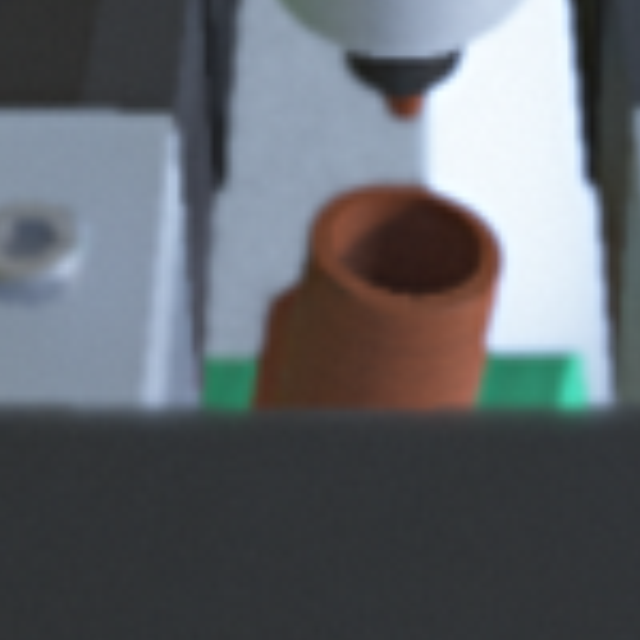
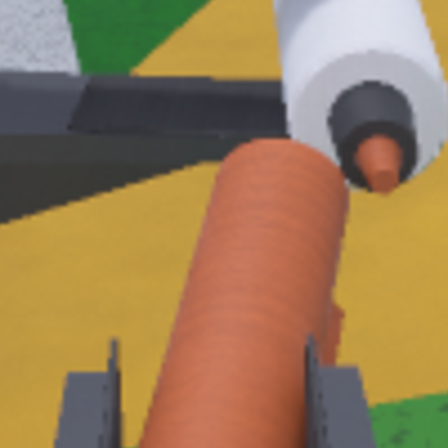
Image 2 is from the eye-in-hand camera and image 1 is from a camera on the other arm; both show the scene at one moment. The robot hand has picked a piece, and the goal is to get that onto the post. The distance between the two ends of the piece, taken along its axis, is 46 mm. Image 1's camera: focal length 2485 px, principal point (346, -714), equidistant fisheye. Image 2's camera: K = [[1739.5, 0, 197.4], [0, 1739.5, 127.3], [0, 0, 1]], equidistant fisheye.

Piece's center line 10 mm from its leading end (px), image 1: (385, 355)
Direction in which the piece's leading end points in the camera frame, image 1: [0.13, -0.93, -0.35]
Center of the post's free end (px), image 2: (384, 182)
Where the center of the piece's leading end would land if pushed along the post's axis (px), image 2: (281, 183)

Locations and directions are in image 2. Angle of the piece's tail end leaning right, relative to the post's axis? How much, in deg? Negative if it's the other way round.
-12

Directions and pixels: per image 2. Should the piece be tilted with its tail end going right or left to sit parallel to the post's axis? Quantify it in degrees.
Right, 12 deg

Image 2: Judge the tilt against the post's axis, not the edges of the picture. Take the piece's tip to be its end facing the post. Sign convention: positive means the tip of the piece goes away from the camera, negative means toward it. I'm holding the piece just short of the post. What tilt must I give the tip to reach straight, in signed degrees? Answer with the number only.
7
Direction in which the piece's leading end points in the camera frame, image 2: [0.17, -0.55, 0.82]
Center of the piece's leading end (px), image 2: (282, 193)
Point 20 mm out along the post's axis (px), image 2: (408, 292)
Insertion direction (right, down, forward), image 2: [0.00, -0.43, 0.90]
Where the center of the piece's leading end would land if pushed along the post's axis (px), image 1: (407, 224)
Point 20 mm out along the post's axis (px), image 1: (405, 288)
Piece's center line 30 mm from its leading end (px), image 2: (229, 417)
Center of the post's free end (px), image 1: (404, 106)
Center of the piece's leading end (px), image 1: (407, 243)
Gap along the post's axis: 2.0 mm

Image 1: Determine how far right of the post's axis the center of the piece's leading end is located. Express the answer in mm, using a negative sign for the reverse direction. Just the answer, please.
0.2
